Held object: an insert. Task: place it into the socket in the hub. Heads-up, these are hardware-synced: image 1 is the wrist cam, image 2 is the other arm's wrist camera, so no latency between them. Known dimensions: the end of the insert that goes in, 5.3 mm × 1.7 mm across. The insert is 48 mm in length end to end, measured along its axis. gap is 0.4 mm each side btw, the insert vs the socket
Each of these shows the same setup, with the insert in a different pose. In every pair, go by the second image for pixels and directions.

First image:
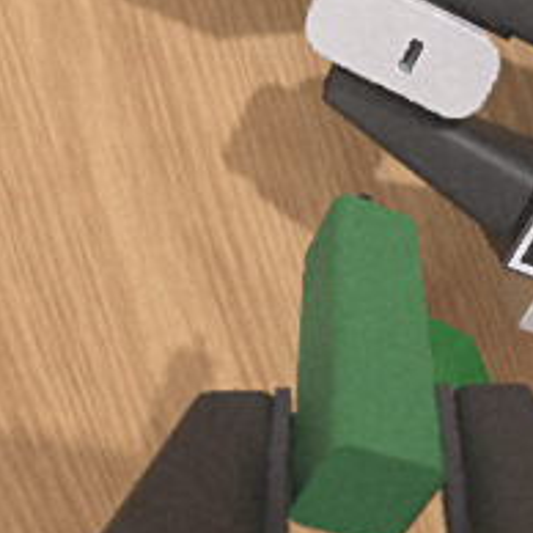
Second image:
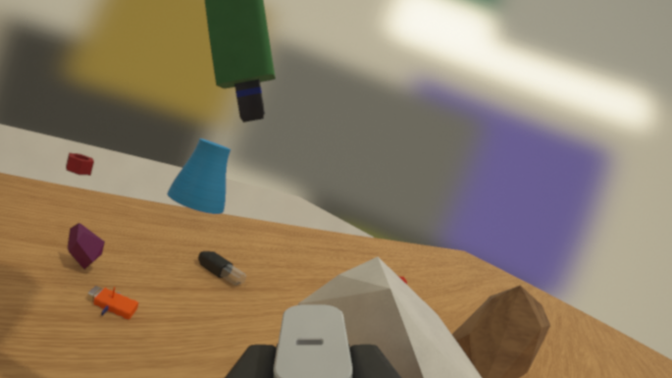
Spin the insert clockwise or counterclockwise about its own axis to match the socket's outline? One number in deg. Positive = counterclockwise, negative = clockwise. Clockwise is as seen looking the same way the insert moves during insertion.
-3
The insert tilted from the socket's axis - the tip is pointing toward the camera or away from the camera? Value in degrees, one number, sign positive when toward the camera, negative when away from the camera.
-4
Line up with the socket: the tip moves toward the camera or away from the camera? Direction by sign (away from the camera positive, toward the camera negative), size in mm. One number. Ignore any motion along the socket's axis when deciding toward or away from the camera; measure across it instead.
-5.7
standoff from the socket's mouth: 47.8 mm

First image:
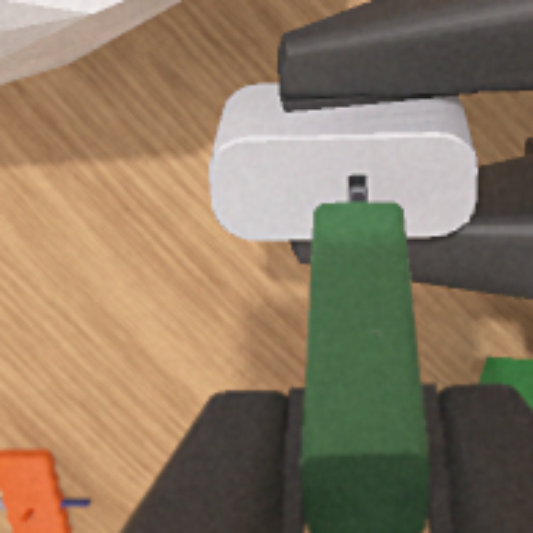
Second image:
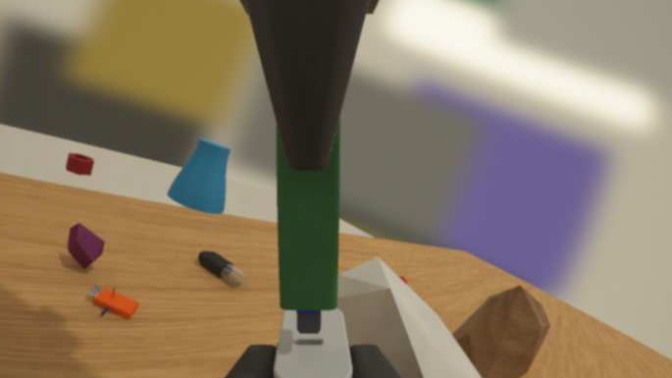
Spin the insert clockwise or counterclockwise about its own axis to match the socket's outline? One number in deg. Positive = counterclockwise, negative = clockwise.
0
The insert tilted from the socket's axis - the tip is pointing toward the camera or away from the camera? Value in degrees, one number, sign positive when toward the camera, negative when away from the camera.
0
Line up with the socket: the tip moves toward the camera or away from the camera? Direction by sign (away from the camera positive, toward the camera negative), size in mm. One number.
0.0
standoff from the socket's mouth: 2.5 mm

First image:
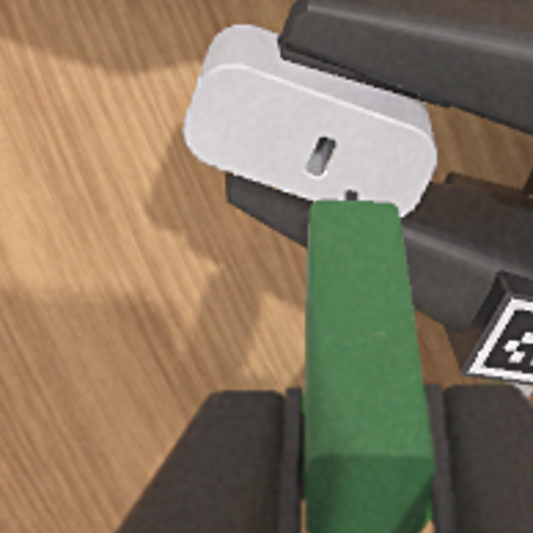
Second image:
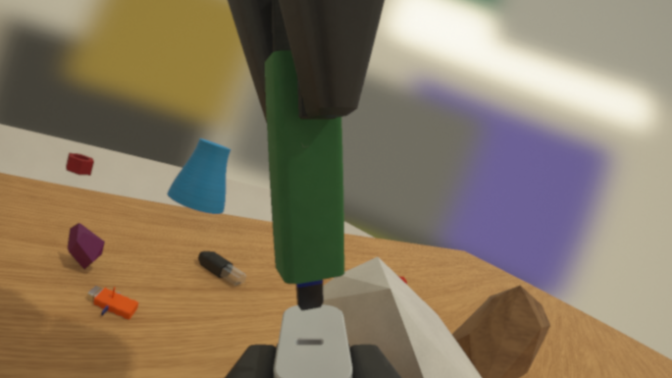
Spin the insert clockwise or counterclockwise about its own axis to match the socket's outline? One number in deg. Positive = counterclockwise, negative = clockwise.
-18
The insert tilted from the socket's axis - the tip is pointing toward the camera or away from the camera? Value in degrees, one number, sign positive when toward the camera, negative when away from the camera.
-1
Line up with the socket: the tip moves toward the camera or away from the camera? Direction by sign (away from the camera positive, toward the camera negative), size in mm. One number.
3.9
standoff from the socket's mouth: 10.7 mm

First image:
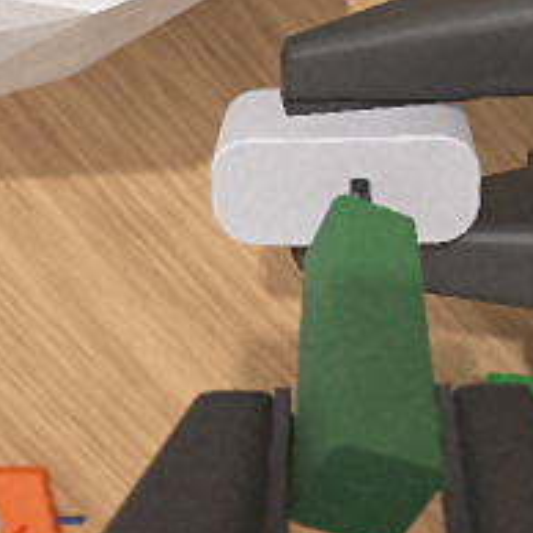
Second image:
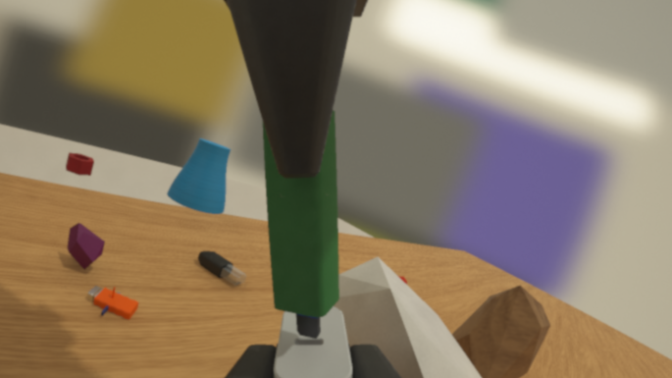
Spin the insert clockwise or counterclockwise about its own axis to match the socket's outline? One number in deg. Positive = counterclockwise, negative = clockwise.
25
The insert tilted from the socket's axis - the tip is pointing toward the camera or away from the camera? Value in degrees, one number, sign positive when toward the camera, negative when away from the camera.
0
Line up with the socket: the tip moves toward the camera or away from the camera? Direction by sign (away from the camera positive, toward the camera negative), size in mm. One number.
-0.2
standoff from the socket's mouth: 1.5 mm

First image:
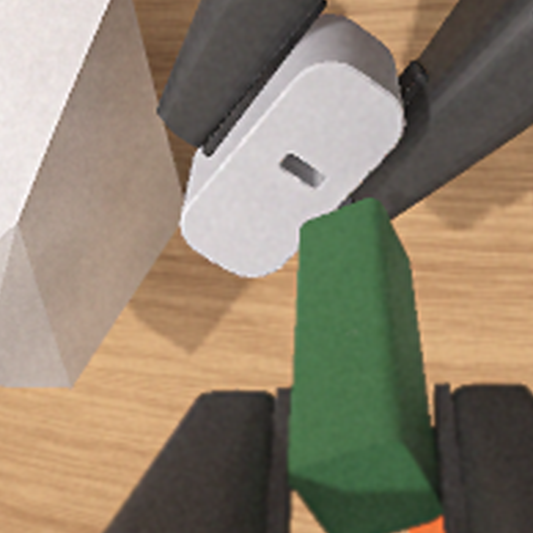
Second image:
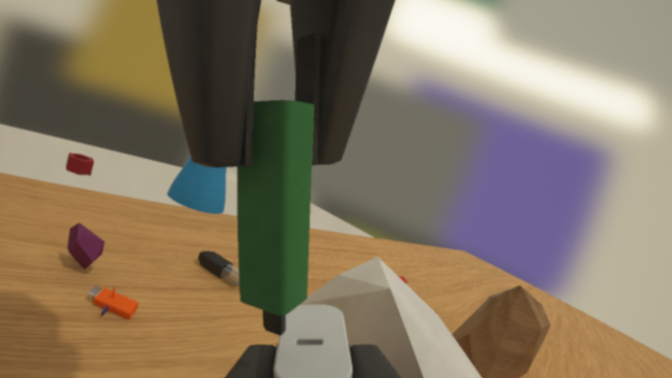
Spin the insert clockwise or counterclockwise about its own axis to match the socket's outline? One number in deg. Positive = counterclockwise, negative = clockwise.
28
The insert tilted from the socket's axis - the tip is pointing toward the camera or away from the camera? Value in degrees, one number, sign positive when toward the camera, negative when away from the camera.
-2
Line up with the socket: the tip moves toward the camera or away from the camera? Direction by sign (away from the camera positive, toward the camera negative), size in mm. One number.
0.1
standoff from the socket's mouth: 2.9 mm
